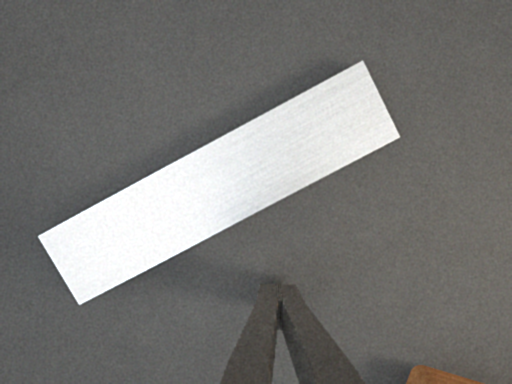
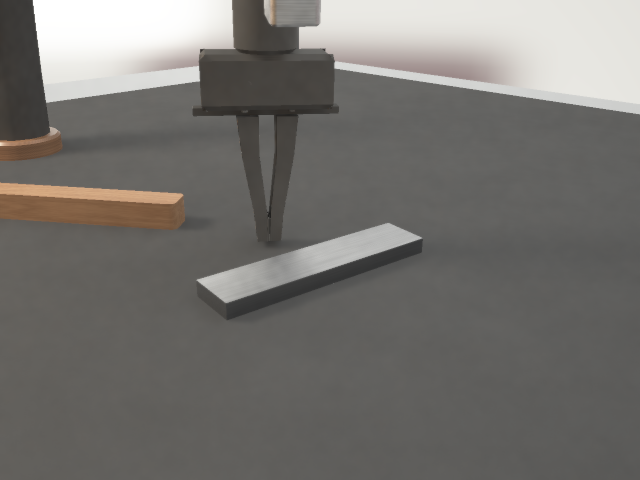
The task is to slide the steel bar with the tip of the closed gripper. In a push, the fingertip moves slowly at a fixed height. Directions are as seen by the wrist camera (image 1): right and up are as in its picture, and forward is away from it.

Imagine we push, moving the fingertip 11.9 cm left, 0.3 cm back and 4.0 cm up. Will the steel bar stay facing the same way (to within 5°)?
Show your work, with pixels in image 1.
The push goes from (277, 297) to (42, 220).
In image 1, it goes mostly left.
The center of mass is at (216, 186).
The push's line passes below the center of mass.
Pushing left, below the center of mass, turns it clockwise.
Answer: No.

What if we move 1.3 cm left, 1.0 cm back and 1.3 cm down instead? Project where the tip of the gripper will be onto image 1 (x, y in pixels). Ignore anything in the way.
(253, 330)

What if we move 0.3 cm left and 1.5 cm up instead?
(272, 268)
